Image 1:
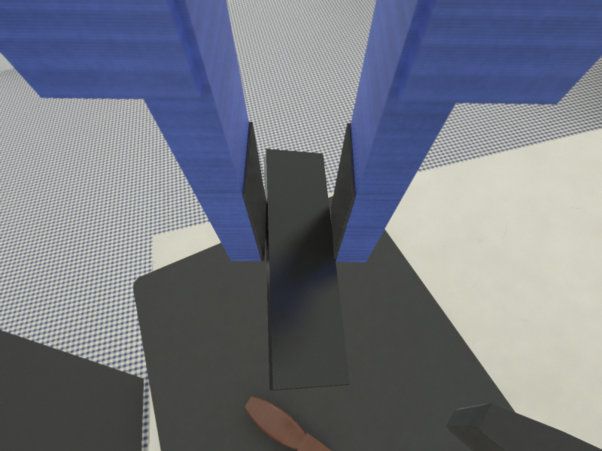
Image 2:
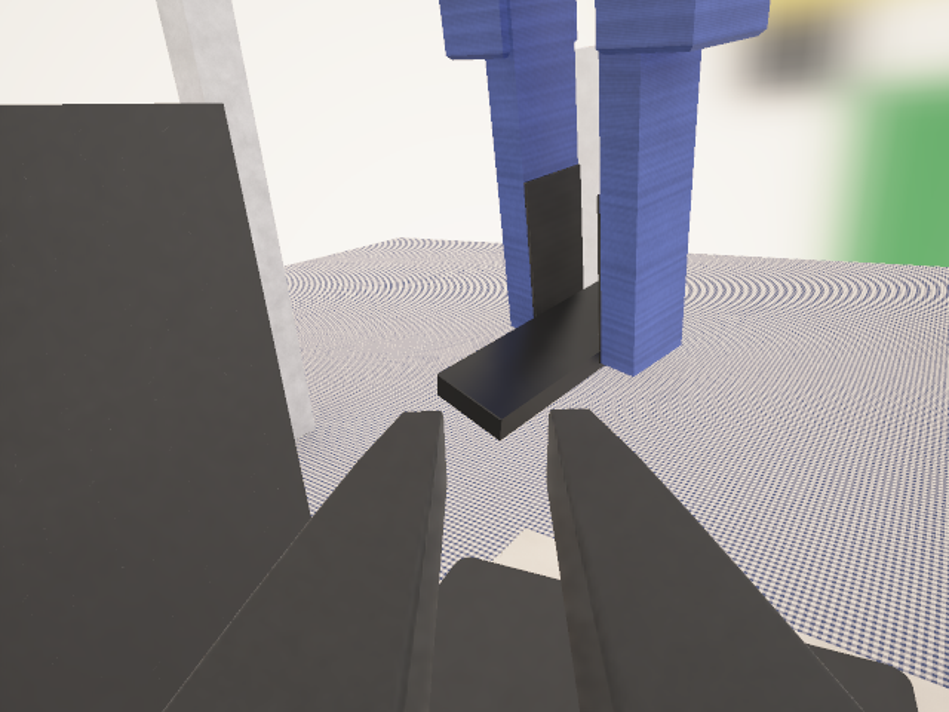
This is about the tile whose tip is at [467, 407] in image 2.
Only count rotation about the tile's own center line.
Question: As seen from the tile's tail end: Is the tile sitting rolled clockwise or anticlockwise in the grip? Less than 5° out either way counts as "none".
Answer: anticlockwise
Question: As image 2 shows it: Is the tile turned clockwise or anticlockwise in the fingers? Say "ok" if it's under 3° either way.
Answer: clockwise
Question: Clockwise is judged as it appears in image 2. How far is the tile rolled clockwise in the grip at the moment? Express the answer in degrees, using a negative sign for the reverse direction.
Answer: +12
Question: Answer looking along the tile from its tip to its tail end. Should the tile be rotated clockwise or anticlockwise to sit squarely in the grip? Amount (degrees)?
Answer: anticlockwise, 12°
